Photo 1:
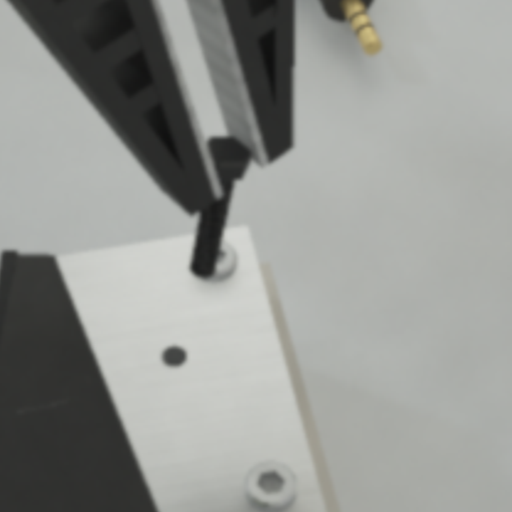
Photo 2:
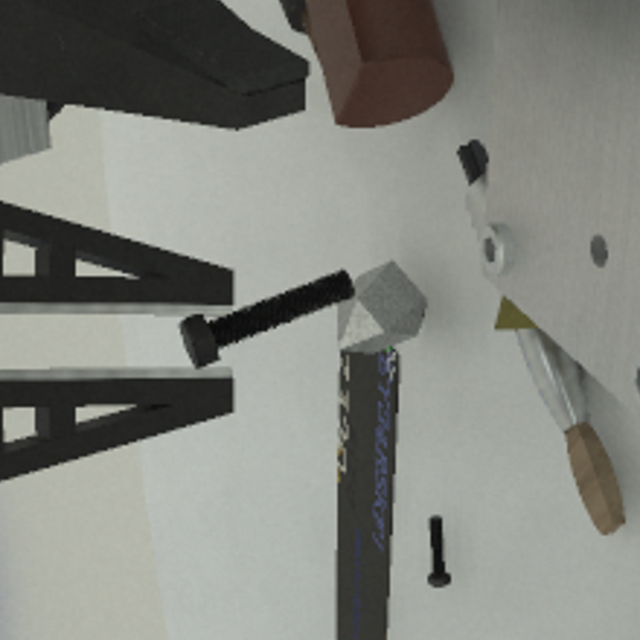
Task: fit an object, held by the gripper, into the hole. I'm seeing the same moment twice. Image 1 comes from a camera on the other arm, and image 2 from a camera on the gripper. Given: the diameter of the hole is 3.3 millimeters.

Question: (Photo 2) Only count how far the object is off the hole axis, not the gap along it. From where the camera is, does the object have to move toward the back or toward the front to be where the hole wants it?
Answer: front
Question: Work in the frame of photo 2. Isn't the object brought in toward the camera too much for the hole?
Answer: No
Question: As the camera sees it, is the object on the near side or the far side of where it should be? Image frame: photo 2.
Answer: the far side
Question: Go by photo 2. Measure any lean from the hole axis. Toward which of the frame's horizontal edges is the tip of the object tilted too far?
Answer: Toward the top edge
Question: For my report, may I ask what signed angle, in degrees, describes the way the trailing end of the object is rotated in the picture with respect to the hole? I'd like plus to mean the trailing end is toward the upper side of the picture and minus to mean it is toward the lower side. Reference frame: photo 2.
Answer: -13°
